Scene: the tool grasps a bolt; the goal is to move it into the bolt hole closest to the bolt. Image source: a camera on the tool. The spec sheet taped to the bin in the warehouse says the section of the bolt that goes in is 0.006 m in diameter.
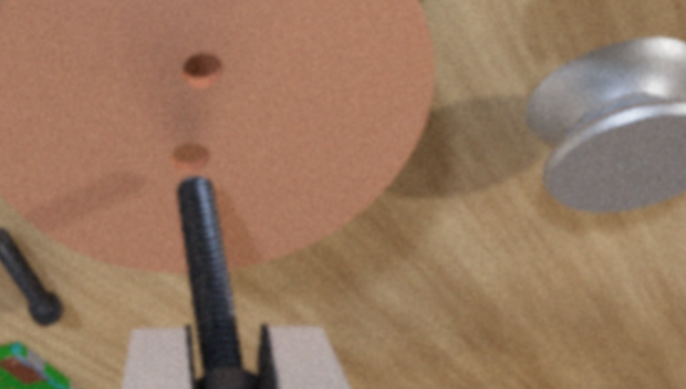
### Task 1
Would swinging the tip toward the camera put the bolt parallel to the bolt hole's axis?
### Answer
No

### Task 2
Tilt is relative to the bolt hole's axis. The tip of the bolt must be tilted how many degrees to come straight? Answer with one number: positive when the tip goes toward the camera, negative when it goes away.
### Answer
-4°
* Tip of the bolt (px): (194, 187)
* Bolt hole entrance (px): (190, 158)
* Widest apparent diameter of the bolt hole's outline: 39 px
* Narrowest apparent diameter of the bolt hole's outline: 30 px
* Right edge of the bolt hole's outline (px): (210, 155)
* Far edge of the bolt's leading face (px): (196, 200)
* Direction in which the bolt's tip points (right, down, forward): [-0.08, -0.76, 0.65]
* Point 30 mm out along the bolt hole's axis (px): (208, 297)
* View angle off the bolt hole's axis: 41 degrees
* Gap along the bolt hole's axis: 7.1 mm
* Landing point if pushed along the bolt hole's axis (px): (190, 158)
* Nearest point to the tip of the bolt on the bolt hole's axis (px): (194, 187)
